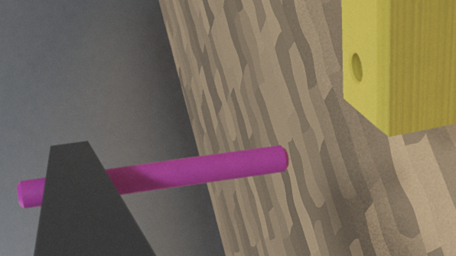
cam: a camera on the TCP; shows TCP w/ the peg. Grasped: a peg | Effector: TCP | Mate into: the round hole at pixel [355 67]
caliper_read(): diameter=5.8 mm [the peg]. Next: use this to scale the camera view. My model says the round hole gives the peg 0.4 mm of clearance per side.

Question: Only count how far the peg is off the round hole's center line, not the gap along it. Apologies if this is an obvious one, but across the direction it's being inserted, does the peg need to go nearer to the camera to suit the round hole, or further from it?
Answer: further

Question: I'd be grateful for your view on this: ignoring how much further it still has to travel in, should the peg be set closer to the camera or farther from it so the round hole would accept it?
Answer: farther

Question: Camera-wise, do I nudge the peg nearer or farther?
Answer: farther

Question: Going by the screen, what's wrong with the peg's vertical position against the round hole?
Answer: It's low

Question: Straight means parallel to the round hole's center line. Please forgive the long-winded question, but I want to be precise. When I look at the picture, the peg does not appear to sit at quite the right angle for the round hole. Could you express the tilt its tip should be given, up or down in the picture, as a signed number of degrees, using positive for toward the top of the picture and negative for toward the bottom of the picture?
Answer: +3°

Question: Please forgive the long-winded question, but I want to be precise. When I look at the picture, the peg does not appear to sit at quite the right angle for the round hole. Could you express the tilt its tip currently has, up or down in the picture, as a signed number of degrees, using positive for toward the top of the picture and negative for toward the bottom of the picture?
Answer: -3°
